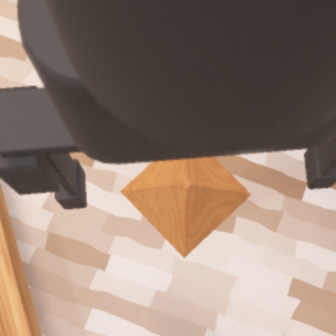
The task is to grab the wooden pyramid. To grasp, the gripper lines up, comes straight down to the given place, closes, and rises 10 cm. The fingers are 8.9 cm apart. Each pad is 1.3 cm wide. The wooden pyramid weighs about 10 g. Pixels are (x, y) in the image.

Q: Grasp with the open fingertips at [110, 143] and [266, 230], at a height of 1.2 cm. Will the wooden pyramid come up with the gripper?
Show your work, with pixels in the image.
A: Way in: clear.
The fingers overlap it by 0.9 cm from their tips.
They meet a corner or a slope.
That's too steep for friction to hold.
Answer: No
